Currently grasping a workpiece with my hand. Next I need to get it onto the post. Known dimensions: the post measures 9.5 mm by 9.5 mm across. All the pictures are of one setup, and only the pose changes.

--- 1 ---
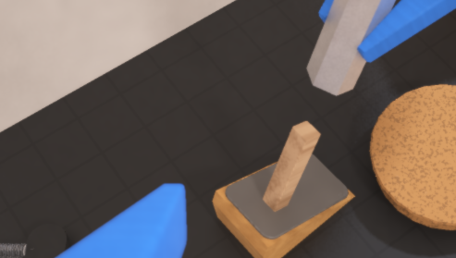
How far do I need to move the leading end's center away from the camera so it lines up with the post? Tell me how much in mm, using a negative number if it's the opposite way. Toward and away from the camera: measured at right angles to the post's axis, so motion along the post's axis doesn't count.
0.0

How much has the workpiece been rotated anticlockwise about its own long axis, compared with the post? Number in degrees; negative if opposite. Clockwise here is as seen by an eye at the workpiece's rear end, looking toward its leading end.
0
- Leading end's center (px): (329, 79)

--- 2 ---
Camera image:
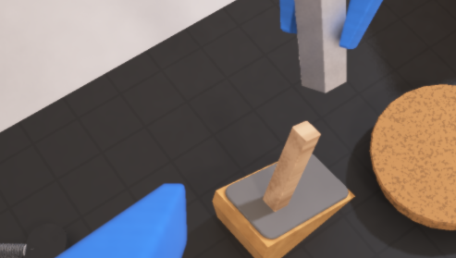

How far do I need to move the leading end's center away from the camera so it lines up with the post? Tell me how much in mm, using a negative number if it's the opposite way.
-0.1

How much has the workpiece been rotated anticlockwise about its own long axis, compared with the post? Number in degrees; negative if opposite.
-9
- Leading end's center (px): (322, 75)

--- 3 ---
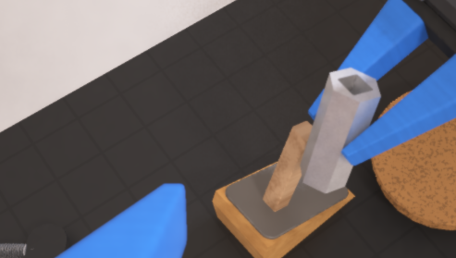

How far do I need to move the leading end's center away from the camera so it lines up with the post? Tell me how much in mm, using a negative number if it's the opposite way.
23.1

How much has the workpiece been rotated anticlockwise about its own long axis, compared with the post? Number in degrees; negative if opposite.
-9
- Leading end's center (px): (322, 176)
